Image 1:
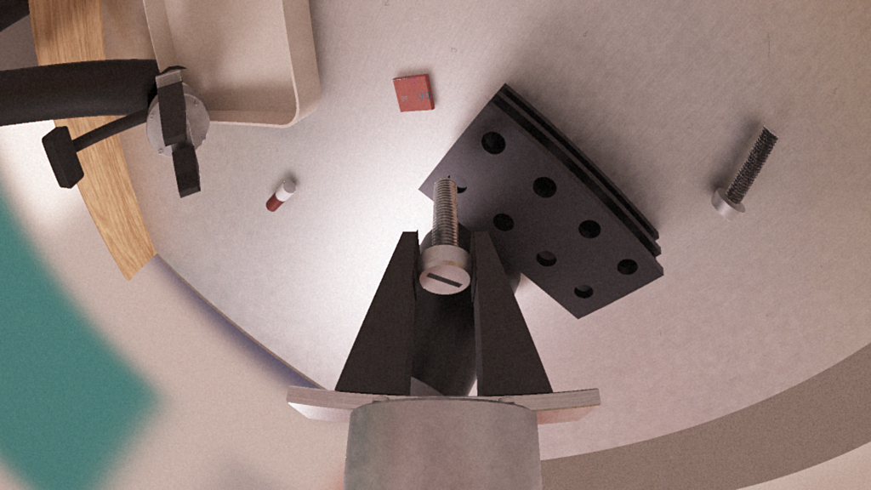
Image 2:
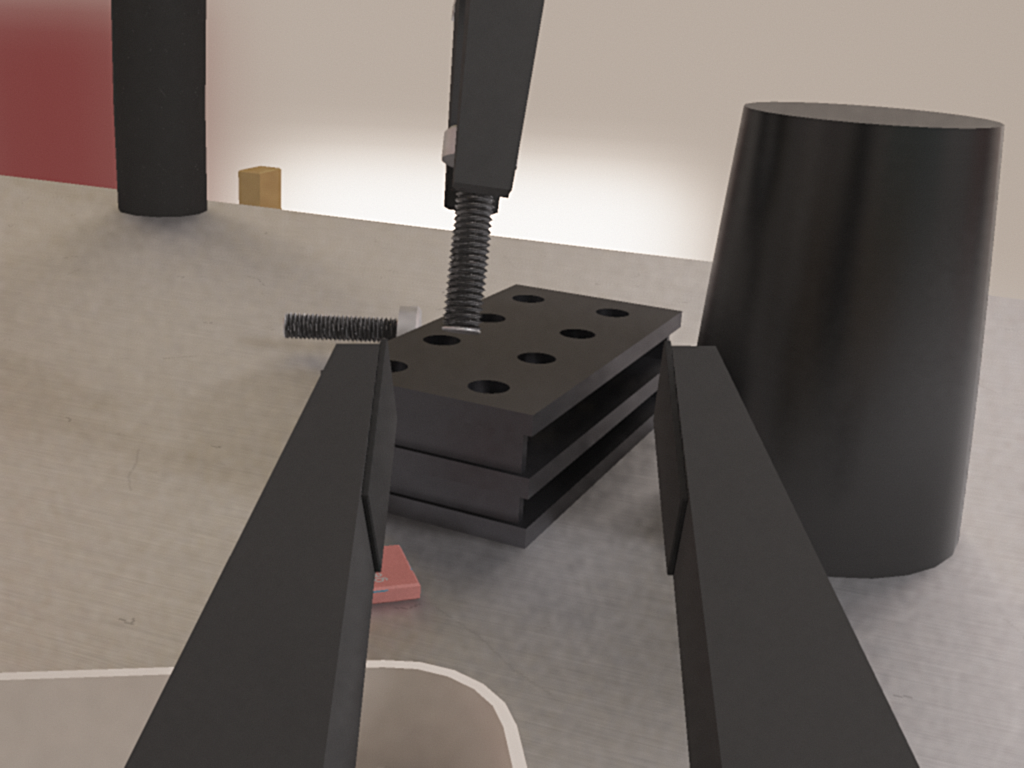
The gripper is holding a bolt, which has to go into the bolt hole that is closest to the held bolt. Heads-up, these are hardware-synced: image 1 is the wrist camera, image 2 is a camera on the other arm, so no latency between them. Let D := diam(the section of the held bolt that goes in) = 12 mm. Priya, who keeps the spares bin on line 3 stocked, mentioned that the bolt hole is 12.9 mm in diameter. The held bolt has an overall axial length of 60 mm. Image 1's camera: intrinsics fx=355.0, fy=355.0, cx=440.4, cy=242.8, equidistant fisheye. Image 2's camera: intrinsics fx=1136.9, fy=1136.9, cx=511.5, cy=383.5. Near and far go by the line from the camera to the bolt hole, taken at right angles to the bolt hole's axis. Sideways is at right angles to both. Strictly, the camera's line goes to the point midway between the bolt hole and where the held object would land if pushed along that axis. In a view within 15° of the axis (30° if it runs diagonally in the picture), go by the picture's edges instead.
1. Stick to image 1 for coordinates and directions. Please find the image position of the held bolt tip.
(445, 185)
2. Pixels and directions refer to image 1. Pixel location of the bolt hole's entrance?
(456, 183)
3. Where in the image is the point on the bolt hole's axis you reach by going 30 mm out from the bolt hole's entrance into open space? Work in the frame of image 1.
(436, 213)
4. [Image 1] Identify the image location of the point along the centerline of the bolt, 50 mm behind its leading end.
(444, 261)
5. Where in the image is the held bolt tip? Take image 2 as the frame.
(460, 331)
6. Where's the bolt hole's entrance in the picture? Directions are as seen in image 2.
(488, 386)
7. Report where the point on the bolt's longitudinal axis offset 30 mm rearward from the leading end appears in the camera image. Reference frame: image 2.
(471, 231)
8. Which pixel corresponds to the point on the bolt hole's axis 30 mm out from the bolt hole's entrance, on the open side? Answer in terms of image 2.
(493, 289)
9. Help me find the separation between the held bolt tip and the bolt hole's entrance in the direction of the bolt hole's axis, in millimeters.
17.1 mm
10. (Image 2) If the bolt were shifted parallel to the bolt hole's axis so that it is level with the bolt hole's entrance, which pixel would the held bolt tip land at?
(458, 386)
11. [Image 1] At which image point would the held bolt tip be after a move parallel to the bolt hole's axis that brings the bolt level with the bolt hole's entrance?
(456, 170)
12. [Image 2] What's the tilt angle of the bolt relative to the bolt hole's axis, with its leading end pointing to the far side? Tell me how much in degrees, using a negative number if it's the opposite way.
-21
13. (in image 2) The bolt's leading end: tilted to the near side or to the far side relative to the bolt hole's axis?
near side
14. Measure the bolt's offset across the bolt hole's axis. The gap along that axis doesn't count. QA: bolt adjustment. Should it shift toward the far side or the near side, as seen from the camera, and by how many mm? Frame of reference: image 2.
Far side, 1.2 mm
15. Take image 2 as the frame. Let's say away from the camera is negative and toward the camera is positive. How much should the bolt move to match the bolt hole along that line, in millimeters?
-1.2 mm
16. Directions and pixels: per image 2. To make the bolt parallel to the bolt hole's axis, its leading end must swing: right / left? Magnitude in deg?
right, 4 degrees
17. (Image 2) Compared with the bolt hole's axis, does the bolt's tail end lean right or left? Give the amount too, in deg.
right, 4 degrees
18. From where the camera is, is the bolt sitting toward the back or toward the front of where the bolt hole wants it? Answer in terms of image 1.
front
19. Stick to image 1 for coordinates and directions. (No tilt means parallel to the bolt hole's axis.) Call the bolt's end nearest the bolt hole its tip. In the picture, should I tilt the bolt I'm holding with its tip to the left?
No
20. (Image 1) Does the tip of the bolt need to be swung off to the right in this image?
Yes.
